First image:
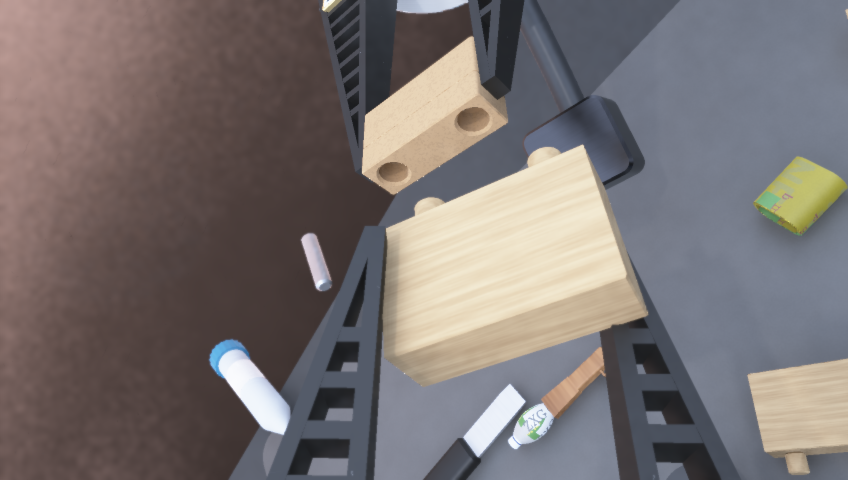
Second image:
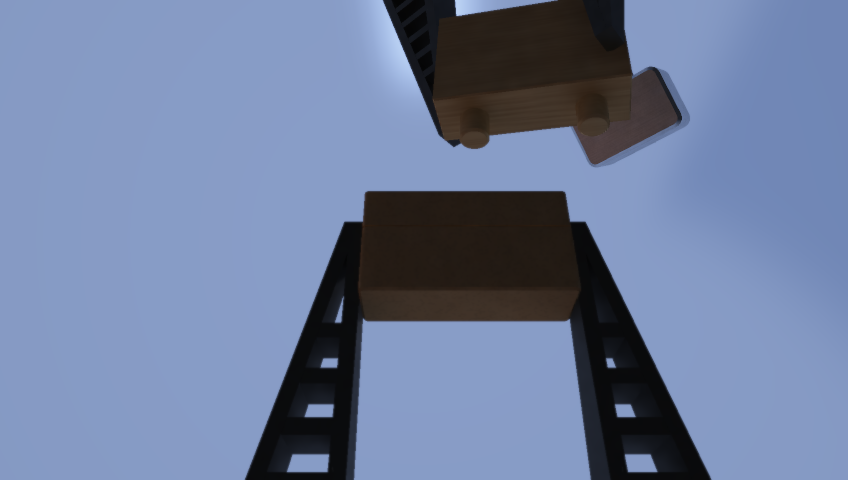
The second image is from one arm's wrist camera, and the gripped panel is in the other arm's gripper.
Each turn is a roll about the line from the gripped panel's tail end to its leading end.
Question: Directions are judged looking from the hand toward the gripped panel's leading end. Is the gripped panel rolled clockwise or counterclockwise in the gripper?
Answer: Counterclockwise
